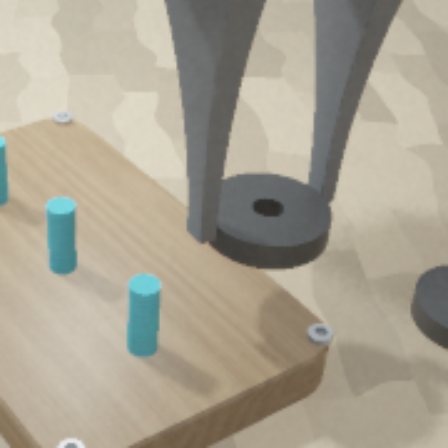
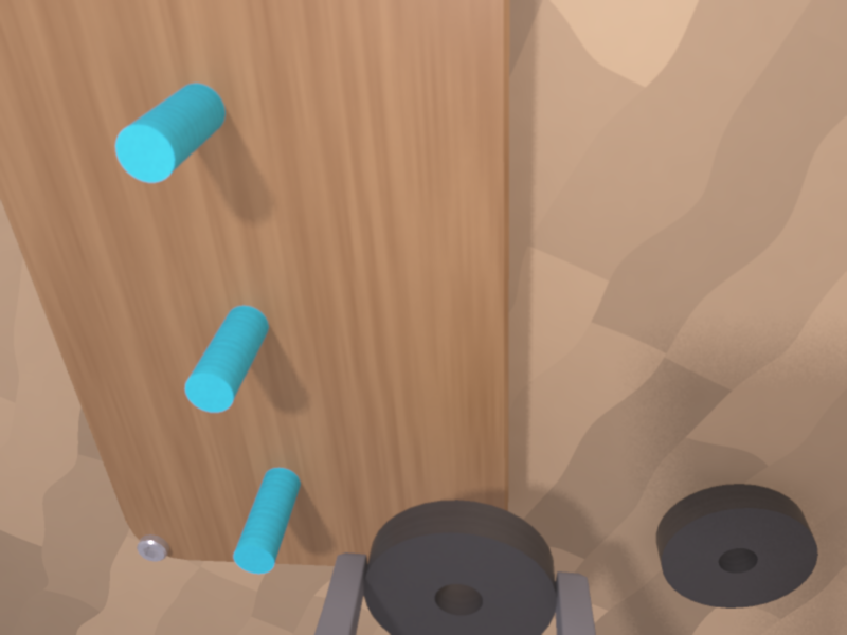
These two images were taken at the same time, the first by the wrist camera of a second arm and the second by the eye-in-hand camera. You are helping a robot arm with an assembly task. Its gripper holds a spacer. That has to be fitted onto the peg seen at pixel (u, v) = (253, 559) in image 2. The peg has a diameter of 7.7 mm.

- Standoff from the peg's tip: 0.2 mm
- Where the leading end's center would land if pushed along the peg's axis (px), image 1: (265, 231)
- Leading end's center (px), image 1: (265, 231)
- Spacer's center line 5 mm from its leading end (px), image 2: (459, 588)
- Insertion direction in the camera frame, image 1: [0.03, 0.70, 0.71]
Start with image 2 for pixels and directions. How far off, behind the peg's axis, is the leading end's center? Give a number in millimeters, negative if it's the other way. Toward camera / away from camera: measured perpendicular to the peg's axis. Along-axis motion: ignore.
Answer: -10.7
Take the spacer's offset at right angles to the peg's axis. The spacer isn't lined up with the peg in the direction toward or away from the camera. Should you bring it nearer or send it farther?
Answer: Farther
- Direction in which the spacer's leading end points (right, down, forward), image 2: [0.10, -0.53, 0.84]
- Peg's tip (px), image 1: (144, 284)
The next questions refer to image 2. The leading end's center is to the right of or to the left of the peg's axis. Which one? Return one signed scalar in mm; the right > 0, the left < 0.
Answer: +36.6
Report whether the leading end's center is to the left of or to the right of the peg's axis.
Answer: Right
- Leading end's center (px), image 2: (460, 564)
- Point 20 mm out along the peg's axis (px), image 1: (147, 215)
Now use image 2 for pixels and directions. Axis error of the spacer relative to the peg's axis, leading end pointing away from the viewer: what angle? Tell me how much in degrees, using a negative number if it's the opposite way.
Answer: 0
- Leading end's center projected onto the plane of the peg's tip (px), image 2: (460, 563)
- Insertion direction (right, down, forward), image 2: [0.10, -0.53, 0.84]
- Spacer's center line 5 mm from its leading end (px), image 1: (267, 215)
